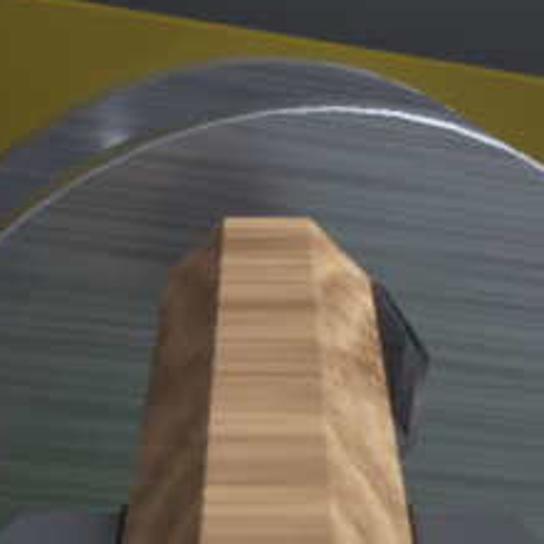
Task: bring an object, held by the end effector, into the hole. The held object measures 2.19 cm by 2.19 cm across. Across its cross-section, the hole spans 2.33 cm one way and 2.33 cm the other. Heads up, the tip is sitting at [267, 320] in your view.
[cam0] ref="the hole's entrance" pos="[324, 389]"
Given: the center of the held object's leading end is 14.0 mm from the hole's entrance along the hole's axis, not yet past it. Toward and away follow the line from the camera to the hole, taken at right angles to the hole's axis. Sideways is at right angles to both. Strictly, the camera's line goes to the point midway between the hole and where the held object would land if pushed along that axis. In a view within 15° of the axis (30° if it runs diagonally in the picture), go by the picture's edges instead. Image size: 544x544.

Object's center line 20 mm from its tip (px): [267, 435]
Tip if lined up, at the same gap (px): [359, 447]
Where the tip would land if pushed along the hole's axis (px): [240, 274]

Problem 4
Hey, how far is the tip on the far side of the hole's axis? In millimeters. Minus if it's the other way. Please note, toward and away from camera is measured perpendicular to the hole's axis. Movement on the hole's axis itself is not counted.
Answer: -17.1
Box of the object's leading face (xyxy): [165, 218, 369, 422]

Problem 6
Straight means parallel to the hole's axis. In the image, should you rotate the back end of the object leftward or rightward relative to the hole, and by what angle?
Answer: Rightward, 15°

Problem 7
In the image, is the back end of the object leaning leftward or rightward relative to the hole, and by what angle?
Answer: Leftward, 15°
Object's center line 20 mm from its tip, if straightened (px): [315, 403]
